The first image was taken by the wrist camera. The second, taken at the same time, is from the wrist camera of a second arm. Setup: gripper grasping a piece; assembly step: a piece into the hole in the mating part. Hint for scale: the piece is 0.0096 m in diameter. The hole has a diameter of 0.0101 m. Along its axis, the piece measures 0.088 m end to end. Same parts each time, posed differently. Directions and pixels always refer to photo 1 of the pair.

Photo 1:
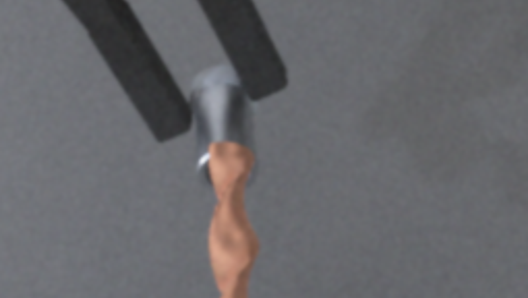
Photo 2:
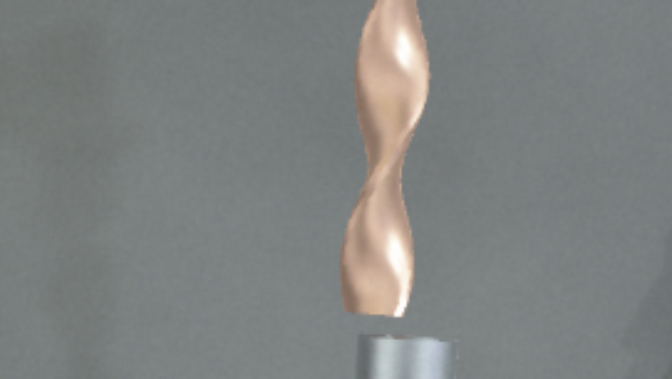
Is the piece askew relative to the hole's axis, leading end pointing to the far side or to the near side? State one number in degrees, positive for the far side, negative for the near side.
0
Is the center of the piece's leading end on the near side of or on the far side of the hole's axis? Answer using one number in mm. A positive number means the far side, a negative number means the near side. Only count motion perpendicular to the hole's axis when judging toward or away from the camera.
-8.7
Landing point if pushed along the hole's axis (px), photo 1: (231, 142)

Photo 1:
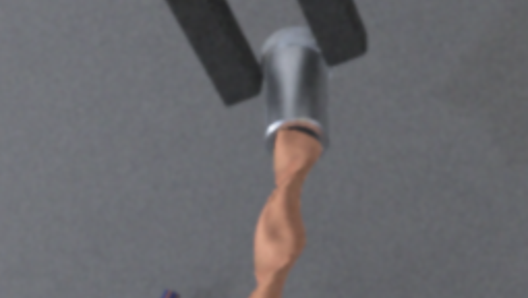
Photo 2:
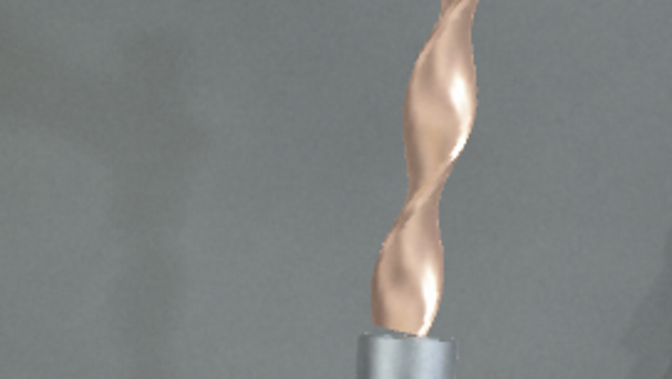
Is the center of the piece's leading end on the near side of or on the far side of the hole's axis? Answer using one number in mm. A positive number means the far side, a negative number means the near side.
-1.6
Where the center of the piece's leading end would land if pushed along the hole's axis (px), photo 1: (300, 137)

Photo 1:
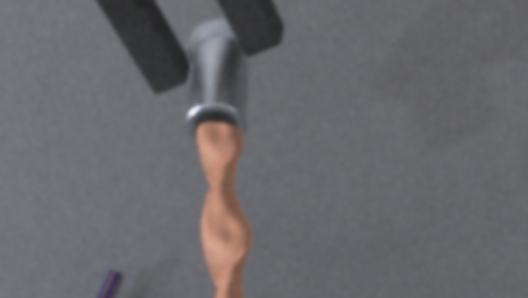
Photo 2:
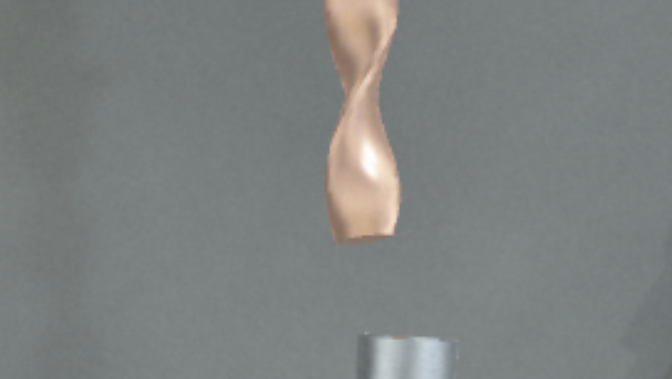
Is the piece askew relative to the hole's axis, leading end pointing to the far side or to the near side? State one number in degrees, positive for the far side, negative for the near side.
-1
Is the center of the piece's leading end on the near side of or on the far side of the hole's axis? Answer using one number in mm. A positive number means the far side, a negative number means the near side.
-10.3
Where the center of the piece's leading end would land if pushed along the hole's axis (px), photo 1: (223, 91)
